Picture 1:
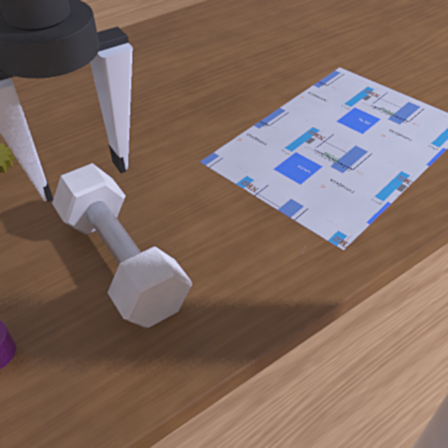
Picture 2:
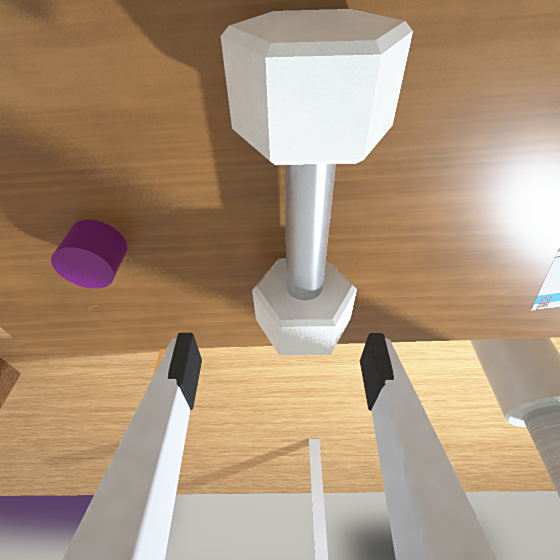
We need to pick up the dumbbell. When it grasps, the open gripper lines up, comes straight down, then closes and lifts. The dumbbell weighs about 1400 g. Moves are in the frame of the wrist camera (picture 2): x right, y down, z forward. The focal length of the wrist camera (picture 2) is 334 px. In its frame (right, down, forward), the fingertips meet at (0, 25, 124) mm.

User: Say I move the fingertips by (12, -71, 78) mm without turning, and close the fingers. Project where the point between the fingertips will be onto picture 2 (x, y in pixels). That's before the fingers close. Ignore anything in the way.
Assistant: (299, 204)

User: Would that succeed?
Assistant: Yes

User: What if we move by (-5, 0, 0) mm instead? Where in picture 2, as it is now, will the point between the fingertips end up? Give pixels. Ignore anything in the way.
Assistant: (267, 347)

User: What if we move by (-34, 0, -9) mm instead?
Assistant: (182, 353)

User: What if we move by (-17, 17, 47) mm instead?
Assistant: (246, 362)

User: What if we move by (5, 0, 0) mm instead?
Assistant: (293, 347)
